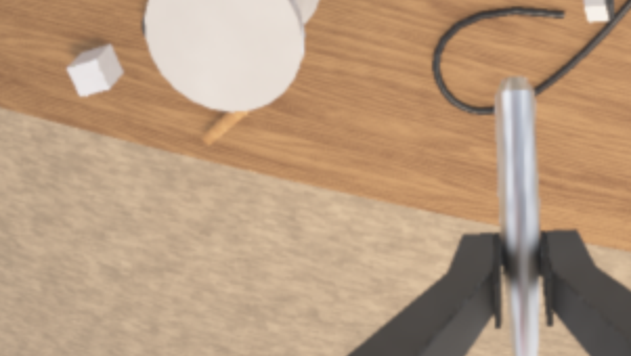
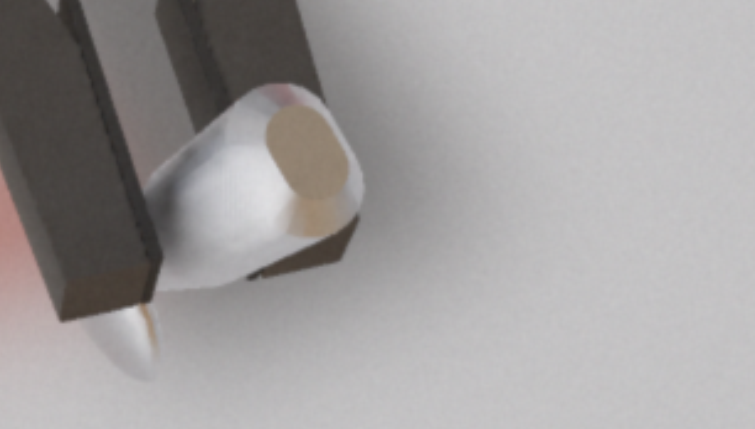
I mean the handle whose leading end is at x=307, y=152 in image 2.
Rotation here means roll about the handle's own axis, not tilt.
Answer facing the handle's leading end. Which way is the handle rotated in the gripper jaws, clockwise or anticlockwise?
anticlockwise

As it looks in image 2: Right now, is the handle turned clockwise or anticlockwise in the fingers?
anticlockwise

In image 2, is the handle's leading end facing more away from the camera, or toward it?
toward
